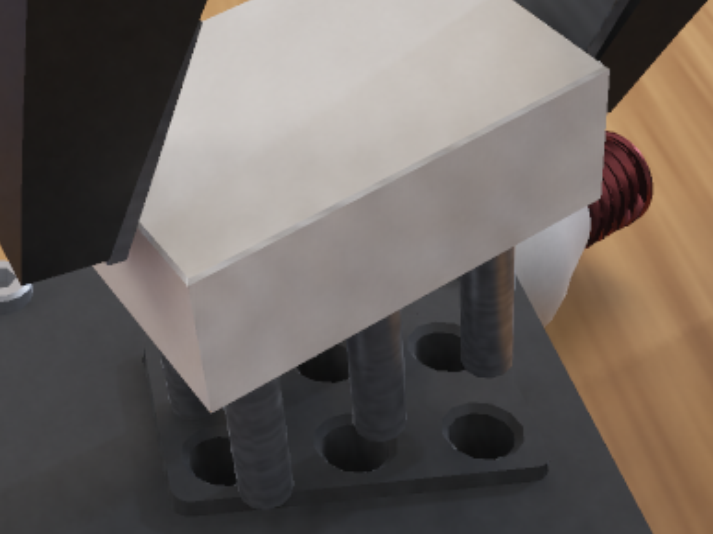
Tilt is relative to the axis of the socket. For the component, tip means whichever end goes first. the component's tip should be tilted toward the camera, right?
yes
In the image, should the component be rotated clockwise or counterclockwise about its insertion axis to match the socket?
clockwise
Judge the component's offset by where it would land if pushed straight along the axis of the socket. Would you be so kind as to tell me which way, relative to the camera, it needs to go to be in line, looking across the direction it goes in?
Away from the camera
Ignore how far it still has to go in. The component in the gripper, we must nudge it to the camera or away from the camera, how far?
Away from the camera, 1.3 mm.
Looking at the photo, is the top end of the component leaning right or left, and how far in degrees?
Left, 7.5°
